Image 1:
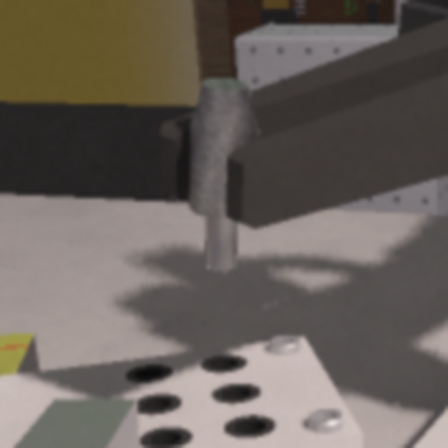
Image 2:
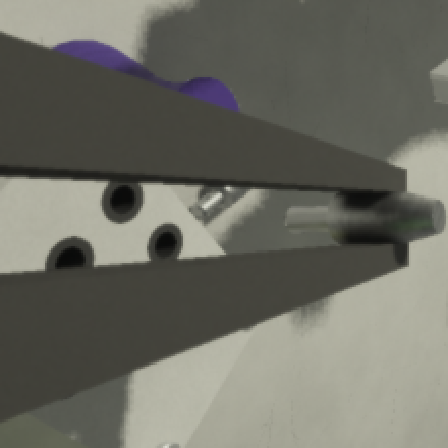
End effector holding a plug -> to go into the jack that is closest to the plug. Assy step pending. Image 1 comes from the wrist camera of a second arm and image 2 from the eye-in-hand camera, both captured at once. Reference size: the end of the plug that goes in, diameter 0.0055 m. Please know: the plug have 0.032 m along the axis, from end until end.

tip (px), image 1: (220, 268)
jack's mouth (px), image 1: (249, 426)
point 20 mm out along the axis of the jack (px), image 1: (241, 326)
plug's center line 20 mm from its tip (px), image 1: (223, 155)
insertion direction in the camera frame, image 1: [0.03, 0.90, 0.44]
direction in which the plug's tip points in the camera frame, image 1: [-0.09, 0.85, 0.52]
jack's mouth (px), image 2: (123, 199)
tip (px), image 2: (289, 219)
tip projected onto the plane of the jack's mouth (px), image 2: (140, 199)
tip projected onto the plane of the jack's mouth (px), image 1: (235, 435)
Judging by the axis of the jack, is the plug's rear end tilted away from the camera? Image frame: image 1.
no
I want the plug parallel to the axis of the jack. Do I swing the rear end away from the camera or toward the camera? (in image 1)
away
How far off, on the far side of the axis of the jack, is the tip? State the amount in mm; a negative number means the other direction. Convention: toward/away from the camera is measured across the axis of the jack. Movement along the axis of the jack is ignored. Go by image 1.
-3
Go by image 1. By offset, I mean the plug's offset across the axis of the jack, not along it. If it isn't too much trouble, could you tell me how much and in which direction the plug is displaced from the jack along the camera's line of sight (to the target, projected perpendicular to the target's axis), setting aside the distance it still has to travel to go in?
3 mm toward the camera
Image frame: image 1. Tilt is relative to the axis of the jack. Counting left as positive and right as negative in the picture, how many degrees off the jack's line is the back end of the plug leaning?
-6°
